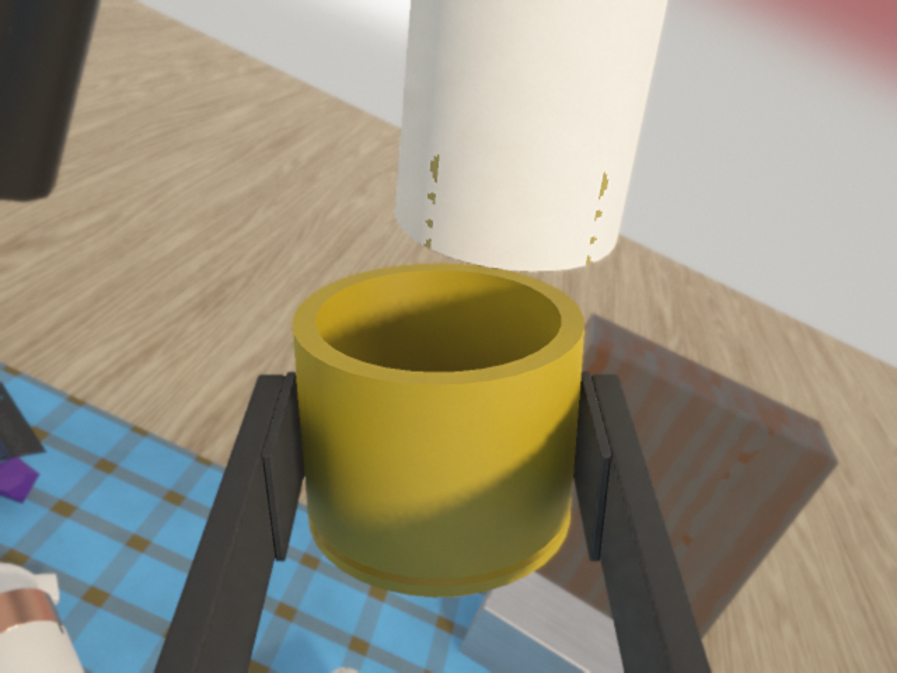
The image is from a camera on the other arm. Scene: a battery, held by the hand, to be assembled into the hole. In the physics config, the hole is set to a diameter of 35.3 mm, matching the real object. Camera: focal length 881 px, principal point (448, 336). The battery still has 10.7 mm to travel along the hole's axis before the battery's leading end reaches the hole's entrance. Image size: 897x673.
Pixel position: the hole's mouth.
(438, 314)

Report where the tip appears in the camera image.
(505, 223)

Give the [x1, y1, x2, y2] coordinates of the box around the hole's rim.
[315, 270, 561, 372]

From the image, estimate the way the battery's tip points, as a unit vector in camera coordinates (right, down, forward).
[-0.10, 0.86, 0.50]

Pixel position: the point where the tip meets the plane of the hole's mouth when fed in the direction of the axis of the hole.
(503, 289)

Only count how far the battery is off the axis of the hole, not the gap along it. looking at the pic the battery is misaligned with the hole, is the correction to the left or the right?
to the left

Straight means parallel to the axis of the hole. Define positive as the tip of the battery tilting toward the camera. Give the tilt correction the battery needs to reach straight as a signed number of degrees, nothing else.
5

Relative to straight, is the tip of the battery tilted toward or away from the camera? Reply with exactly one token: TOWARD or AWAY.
AWAY

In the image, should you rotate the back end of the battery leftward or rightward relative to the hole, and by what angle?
Leftward, 6°

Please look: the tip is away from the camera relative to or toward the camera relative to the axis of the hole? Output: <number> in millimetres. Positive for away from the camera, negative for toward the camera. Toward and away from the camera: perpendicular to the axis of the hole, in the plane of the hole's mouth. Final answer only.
9.7

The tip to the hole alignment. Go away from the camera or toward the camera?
Toward

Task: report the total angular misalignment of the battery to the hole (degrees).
7
